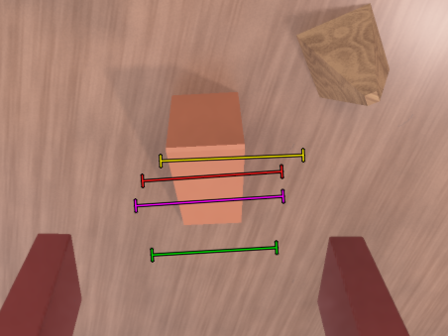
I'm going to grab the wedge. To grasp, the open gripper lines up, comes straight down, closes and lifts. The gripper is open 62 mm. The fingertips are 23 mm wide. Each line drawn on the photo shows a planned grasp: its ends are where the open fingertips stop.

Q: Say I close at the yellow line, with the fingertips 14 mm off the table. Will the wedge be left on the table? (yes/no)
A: no
